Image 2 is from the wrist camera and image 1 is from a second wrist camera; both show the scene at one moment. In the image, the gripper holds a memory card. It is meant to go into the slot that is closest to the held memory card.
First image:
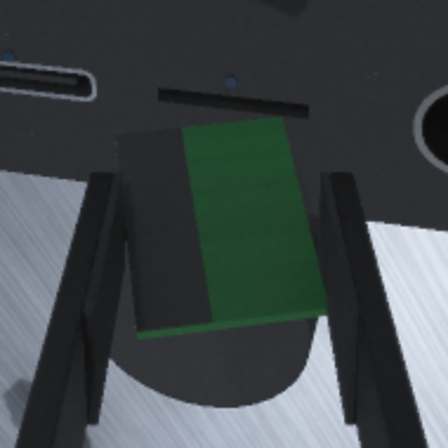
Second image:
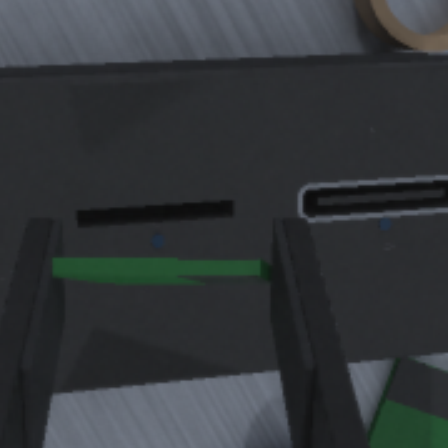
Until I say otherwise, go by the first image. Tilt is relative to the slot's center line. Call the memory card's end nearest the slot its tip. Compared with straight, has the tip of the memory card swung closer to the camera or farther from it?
closer
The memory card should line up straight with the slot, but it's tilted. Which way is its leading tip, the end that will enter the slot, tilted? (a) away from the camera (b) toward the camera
b
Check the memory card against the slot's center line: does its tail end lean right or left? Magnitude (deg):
right, 26°
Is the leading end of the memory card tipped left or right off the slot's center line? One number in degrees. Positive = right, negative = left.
-26
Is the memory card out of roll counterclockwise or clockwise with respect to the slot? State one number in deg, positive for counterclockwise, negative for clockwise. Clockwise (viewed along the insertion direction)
-3
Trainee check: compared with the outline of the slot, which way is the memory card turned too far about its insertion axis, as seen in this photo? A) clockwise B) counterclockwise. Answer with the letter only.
A
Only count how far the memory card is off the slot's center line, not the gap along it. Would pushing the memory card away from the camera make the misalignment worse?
No
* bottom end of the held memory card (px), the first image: (199, 129)
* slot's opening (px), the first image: (232, 103)
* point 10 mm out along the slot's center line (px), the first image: (216, 139)
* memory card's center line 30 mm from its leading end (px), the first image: (231, 310)
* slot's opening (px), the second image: (156, 213)
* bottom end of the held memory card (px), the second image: (190, 276)
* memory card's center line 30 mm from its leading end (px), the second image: (157, 268)
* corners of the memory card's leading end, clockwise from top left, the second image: (106, 268), (277, 269), (277, 284), (106, 283)
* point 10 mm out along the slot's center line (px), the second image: (173, 224)
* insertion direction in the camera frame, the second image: [-0.24, -0.07, 0.97]
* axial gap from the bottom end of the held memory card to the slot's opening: 16.6 mm
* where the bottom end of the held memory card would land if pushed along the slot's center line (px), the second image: (162, 254)
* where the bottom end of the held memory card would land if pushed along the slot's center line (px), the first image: (227, 68)
